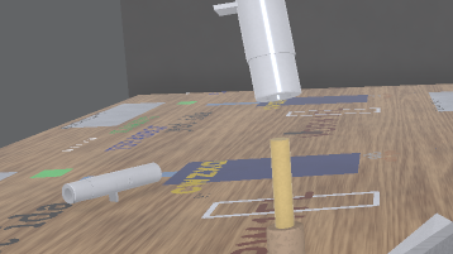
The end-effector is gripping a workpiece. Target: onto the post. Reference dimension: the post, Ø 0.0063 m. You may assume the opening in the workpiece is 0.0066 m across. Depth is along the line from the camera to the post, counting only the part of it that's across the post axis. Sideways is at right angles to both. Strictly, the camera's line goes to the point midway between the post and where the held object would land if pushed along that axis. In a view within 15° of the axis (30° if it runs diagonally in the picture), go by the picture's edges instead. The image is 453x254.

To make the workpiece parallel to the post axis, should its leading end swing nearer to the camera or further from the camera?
Further

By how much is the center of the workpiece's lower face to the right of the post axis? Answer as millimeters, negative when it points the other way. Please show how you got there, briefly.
Leading end at (279, 97), post at (279, 139)
Gap along the axis ≈ 21.5 mm
Pushed straight on, it lands at (283, 174)
Its miss has a component of 2.0 px to the right
Scale that way ≈ 3.43 px/mm
Offset = 2.0 / 3.43 = 0.6 mm
=> 0.6

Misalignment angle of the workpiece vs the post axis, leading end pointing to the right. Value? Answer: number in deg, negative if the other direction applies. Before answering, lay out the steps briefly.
Leading end at (279, 97)
20 mm back along its center line: (265, 26)
If it were straight, that would be at (274, 23)
The difference has a component of 9.6 px to the left
At about 3.94 px/mm, that's 9.6 / 3.94 = 2.4 mm
Its upper end leans asin(2.4 / 20) = 7° that way, so its leading end points to the right
=> 7
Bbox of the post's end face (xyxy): [269, 137, 289, 140]
